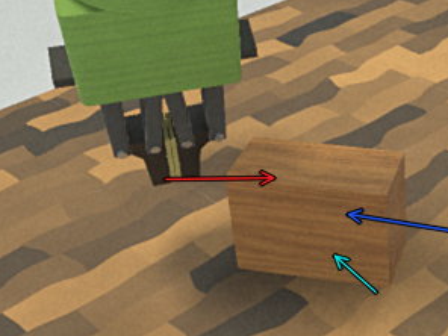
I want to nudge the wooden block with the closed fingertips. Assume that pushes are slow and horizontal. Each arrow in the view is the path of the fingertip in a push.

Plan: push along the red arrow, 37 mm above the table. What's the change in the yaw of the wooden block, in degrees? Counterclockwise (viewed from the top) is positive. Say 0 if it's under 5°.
-15
